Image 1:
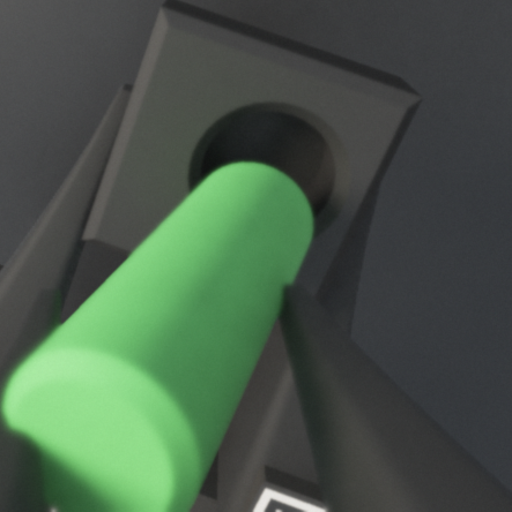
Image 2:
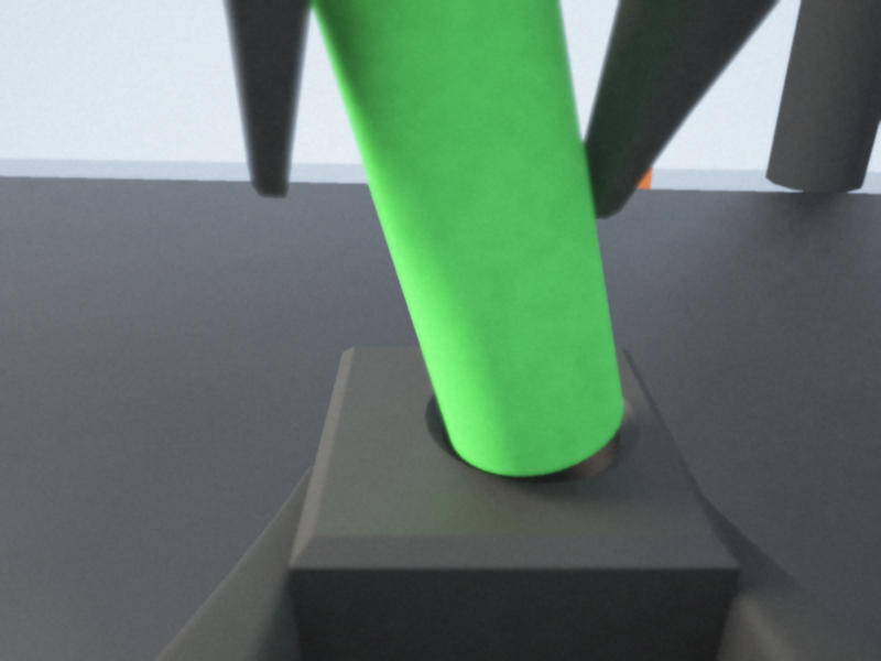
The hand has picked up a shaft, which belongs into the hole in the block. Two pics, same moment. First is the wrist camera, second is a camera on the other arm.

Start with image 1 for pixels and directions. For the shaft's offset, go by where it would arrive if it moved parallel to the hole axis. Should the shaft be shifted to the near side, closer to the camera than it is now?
Yes
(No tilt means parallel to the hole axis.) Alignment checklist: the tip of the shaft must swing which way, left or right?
left
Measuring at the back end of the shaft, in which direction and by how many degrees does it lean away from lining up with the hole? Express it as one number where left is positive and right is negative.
+14.9°
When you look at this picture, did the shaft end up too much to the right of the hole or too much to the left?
left
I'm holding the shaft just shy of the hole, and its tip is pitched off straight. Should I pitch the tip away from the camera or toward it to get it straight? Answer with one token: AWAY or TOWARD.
TOWARD
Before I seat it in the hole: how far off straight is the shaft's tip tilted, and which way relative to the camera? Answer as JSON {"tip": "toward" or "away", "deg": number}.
{"tip": "away", "deg": 3.5}
